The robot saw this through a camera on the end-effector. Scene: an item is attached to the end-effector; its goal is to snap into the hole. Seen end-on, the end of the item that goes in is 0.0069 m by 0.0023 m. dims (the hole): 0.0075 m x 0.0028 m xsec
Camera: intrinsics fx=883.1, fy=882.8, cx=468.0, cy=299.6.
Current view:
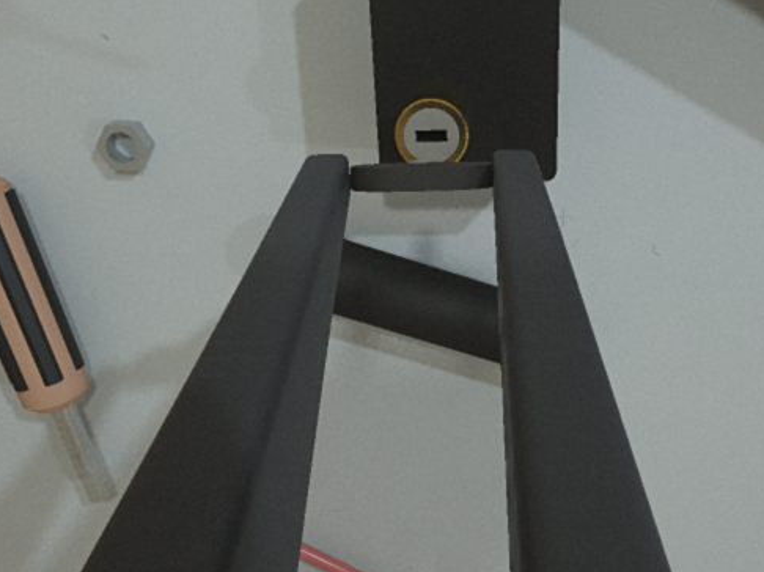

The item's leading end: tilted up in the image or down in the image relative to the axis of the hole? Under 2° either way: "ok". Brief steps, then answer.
Leading end at (426, 165)
50 mm back along its center line: (421, 178)
If it were straight, that would be at (403, 253)
The difference has a component of 72.6 px up in the image
At about 6.84 px/mm, that's 72.6 / 6.84 = 10.6 mm
Its tail end leans asin(10.6 / 50) = 12° that way, so its leading end points down in the image
So: down

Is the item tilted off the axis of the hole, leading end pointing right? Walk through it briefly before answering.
Leading end at (426, 165)
50 mm back along its center line: (421, 178)
If it were straight, that would be at (403, 253)
The difference has a component of 19.1 px right
At about 7.13 px/mm, that's 19.1 / 7.13 = 2.7 mm
Its tail end leans asin(2.7 / 50) = 3° that way, so its leading end points left
So: no

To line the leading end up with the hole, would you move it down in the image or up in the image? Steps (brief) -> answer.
Leading end at (426, 165), hole at (431, 135)
Gap along the axis ≈ 36.1 mm
Pushed straight in, it lands at (436, 126)
Its miss has a component of 9.1 px up in the image
Scale that way ≈ 4.29 px/mm
Offset = 9.1 / 4.29 = 2.1 mm
So: down

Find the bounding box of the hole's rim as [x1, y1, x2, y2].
[415, 129, 447, 142]

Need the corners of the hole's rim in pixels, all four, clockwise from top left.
(415, 130), (447, 129), (447, 141), (415, 142)
